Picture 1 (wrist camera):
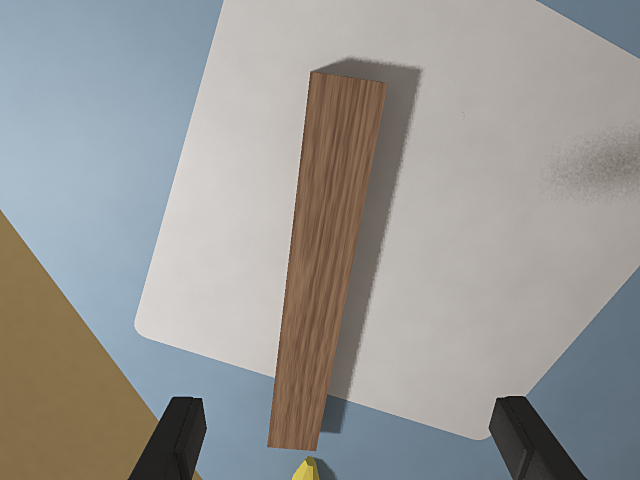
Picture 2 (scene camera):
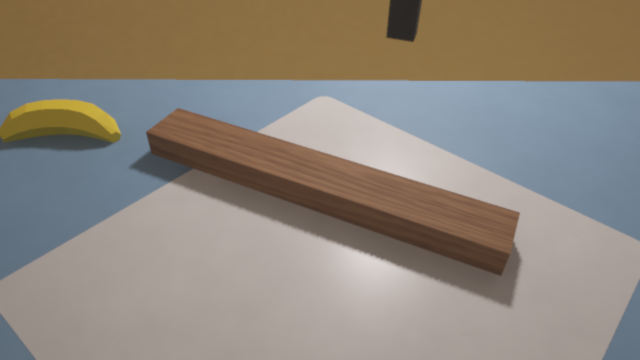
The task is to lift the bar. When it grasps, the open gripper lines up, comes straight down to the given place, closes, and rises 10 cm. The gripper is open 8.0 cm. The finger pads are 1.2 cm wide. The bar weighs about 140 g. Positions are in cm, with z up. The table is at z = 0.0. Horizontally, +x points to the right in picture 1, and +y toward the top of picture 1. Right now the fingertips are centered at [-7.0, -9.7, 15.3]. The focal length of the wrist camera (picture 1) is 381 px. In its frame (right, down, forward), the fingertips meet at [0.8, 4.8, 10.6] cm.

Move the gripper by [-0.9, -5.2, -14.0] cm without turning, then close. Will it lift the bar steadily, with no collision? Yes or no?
Yes

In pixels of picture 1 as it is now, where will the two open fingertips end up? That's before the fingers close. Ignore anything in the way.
[256, 294] and [375, 295]

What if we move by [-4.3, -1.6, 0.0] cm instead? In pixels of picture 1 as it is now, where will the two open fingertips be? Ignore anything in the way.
[63, 452] and [336, 451]

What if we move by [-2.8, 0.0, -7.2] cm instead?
[184, 280] and [362, 281]

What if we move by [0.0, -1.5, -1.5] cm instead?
[222, 408] and [464, 408]

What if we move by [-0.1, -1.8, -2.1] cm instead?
[224, 400] and [454, 400]
